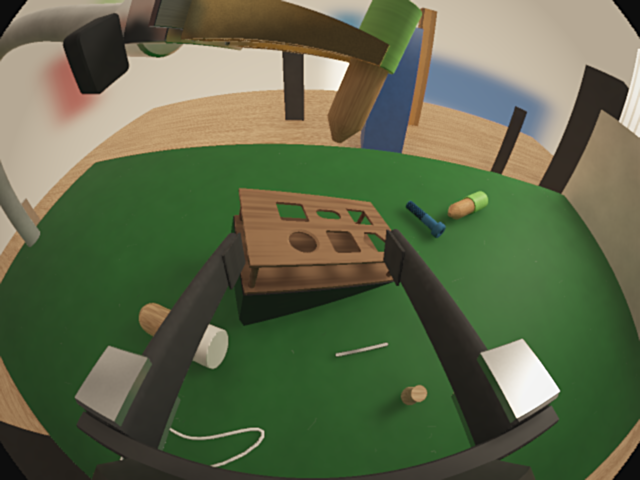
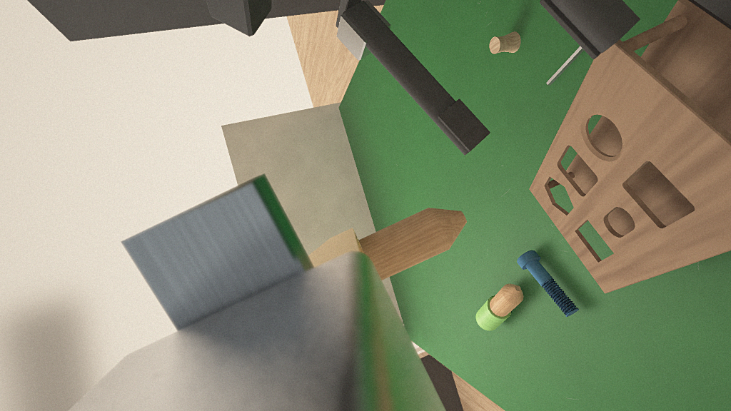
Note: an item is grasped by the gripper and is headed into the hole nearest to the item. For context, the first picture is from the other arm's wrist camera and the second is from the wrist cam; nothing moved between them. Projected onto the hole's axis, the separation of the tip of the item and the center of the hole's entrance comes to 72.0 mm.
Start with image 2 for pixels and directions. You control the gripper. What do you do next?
Shift the item 6.5 mm toward the top of the picture and 3.6 mm away from the viewer. Then slide it straight in.
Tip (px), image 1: (336, 141)
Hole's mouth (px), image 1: (303, 240)
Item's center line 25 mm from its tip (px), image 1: (353, 101)
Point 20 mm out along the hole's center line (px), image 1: (312, 218)
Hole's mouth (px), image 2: (600, 137)
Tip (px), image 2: (463, 216)
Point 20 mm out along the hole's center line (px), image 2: (559, 156)
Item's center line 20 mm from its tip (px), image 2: (423, 235)
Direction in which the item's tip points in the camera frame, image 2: [0.90, -0.43, -0.04]
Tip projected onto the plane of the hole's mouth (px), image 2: (612, 147)
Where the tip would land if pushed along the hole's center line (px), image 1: (298, 233)
